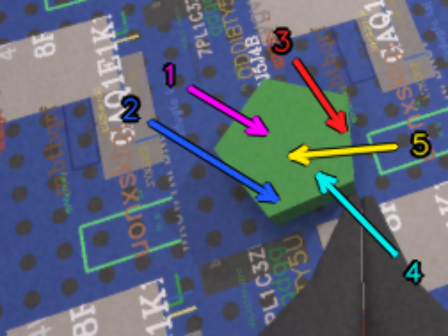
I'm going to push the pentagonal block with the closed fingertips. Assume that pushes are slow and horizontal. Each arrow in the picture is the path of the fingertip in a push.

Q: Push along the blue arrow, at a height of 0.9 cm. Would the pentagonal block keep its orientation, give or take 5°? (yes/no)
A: no
